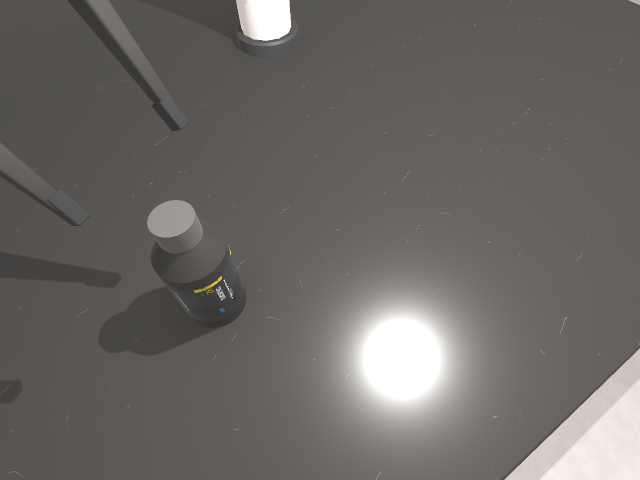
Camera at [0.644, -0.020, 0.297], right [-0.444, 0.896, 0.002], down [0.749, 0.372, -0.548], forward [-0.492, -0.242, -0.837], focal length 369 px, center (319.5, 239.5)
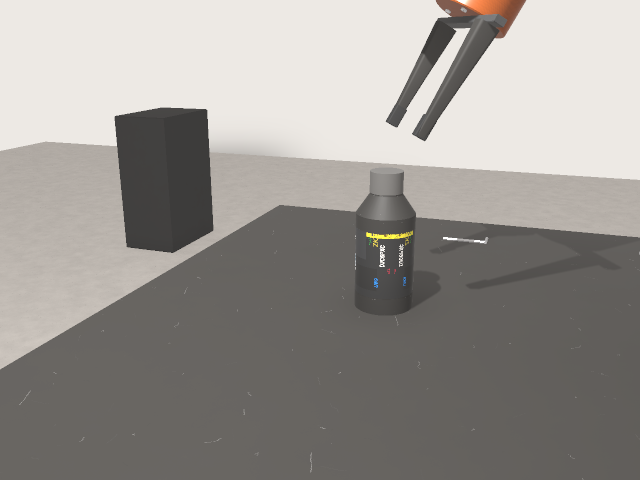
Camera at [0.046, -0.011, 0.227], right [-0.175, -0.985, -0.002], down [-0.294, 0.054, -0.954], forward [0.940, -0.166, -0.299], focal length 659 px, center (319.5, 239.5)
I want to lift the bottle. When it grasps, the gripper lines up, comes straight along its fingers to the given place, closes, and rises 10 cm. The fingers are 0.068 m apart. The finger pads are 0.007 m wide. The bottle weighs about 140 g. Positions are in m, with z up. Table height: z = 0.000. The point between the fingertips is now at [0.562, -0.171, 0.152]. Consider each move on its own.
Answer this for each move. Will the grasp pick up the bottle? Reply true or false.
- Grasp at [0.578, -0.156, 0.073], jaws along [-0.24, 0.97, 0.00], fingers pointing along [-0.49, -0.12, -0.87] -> true
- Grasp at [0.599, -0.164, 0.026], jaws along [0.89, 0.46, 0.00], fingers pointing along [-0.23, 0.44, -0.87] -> false
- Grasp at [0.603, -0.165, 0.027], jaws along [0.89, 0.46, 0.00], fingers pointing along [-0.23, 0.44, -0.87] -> false
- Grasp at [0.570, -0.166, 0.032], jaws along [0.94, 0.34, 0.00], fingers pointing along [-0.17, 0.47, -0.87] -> true
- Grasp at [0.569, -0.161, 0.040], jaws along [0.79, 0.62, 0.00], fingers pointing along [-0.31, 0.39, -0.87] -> true
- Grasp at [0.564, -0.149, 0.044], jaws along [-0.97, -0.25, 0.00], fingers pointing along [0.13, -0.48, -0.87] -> true
